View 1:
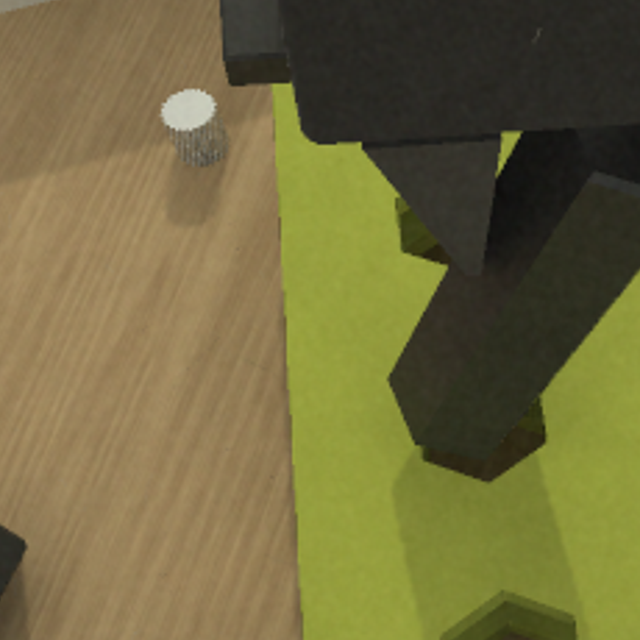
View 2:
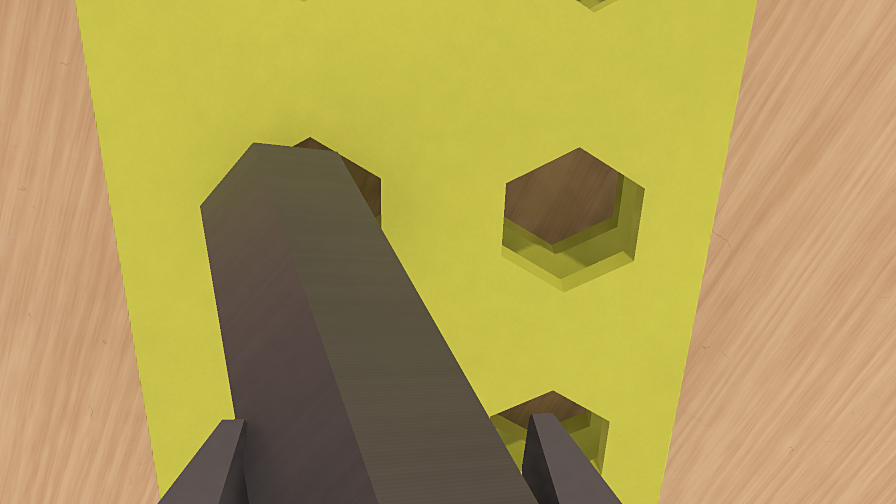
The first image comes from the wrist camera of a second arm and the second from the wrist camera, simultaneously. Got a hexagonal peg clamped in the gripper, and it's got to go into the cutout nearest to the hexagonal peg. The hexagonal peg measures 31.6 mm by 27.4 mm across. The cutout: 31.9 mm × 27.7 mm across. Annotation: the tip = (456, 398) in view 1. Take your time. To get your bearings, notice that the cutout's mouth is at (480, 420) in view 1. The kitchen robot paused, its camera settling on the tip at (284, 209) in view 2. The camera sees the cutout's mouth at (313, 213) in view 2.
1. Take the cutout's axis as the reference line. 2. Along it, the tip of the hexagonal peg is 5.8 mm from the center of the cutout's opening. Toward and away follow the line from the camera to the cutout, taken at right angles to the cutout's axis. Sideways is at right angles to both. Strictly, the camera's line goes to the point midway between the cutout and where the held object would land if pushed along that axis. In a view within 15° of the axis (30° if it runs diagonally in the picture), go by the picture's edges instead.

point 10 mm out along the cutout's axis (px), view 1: (476, 396)
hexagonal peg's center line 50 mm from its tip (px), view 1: (532, 285)
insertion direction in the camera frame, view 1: [0.04, 0.44, 0.90]
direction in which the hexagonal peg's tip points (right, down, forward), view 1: [-0.35, 0.35, 0.87]
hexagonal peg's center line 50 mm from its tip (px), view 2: (343, 371)
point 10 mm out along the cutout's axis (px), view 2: (303, 231)
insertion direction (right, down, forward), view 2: [0.03, -0.41, 0.91]
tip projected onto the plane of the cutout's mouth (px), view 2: (290, 199)
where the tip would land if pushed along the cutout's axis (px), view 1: (459, 412)
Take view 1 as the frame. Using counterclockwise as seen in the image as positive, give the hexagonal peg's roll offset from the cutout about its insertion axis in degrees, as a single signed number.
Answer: 18
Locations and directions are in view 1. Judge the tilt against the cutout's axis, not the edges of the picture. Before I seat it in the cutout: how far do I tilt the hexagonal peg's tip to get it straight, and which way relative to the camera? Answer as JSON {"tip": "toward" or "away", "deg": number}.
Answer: {"tip": "toward", "deg": 9}
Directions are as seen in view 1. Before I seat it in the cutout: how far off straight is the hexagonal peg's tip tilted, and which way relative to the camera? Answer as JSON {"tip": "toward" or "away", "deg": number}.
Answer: {"tip": "away", "deg": 9}
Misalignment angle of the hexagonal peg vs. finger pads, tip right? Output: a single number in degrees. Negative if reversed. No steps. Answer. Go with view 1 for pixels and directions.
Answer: -16
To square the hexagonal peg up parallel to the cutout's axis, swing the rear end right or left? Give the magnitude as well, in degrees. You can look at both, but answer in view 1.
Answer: left, 21 degrees
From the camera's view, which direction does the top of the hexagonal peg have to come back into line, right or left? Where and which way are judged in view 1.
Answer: Left
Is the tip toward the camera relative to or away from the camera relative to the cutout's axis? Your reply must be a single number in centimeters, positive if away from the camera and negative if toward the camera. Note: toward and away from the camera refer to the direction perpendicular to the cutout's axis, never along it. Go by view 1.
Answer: 0.31
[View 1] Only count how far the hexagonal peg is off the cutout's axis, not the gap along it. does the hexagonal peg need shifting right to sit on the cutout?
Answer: yes
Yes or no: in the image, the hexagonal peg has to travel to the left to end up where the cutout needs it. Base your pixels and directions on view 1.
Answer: No
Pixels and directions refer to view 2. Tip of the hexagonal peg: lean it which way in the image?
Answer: Right
